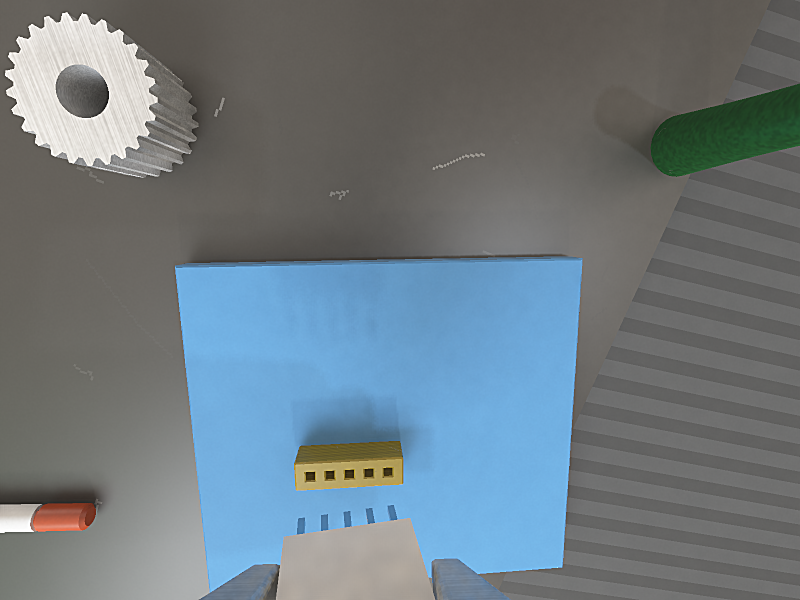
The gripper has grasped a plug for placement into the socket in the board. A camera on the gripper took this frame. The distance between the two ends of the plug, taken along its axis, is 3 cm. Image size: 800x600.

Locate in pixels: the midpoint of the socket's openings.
(349, 474)
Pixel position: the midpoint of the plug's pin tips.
(347, 514)
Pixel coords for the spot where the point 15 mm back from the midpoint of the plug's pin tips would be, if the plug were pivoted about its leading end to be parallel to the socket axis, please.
(343, 566)
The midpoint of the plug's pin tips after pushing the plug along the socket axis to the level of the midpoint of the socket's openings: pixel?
(349, 478)
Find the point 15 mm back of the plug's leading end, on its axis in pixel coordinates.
(351, 565)
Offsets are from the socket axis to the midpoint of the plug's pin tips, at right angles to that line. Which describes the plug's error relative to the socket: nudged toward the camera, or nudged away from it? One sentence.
It's nudged away from the camera.
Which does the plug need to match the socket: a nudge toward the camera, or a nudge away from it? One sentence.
It needs a nudge toward the camera.
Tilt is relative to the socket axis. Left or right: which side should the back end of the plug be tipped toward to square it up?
Left
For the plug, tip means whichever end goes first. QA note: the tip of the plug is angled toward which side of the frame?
Left
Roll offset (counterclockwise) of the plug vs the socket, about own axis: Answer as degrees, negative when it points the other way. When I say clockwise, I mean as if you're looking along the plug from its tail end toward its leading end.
0.6
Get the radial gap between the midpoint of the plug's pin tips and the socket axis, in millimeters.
1 mm
